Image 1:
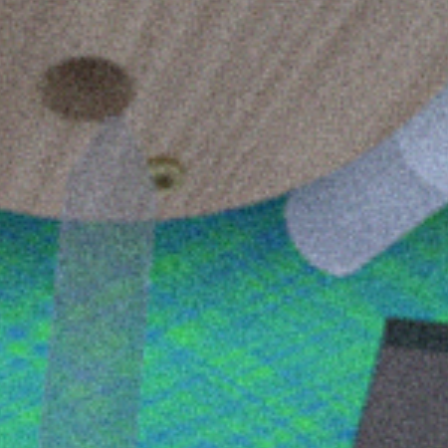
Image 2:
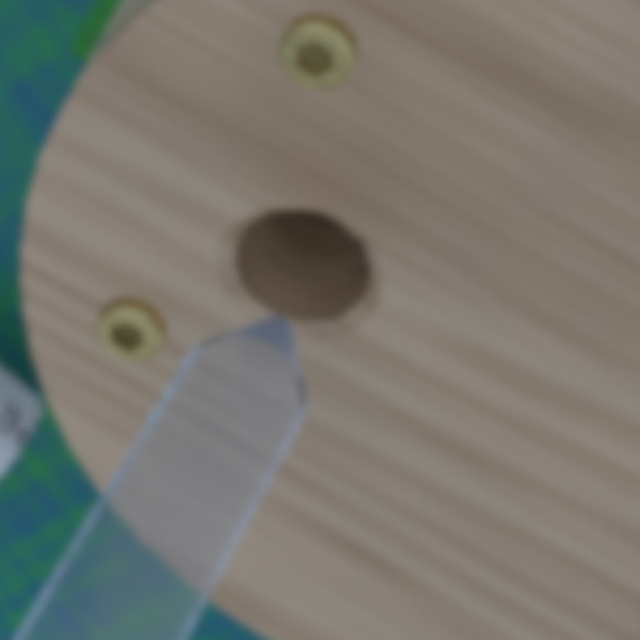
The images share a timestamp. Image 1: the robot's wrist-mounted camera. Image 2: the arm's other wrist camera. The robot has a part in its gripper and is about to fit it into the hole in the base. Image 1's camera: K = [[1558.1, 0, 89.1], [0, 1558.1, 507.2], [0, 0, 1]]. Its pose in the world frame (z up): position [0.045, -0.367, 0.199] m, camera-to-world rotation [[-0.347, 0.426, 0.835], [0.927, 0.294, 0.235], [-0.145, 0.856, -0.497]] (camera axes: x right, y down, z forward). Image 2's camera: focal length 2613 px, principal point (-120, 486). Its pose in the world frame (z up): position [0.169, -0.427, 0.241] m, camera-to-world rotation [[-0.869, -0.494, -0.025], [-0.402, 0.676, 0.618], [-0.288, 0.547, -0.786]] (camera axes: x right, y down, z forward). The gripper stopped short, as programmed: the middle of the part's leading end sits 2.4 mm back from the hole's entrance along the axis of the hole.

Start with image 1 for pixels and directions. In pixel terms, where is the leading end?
(117, 121)

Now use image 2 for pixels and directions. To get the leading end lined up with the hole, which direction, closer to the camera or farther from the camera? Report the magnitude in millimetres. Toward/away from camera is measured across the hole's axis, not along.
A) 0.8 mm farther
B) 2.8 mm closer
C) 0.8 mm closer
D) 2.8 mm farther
B

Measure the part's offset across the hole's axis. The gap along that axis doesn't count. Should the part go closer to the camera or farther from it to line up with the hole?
Closer

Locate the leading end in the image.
(277, 329)

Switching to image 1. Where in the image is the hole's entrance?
(86, 97)

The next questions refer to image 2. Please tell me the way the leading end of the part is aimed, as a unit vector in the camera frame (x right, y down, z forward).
[0.41, -0.56, 0.72]

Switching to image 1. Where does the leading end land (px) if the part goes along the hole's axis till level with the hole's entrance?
(117, 100)

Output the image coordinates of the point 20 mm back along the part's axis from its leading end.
(99, 311)

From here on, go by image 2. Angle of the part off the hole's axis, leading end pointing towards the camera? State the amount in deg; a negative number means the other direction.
-3

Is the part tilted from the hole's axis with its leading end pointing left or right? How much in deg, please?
5 degrees right

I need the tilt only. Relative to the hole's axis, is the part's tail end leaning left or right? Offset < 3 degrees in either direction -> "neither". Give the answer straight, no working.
Left

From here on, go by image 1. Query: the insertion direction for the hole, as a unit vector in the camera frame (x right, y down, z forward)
[0.01, -0.89, 0.46]

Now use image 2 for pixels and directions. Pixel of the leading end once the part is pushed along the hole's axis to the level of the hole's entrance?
(286, 306)

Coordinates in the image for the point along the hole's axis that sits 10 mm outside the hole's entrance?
(260, 370)

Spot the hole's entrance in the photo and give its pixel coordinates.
(298, 274)

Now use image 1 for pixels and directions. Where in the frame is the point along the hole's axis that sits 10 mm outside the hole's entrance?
(85, 184)

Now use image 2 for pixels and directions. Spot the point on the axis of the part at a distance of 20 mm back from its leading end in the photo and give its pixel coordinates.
(175, 509)

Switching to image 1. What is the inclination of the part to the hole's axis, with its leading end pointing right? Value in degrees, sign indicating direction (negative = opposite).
4

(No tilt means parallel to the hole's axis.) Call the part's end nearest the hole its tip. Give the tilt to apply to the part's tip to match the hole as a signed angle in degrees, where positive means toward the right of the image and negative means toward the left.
-4°
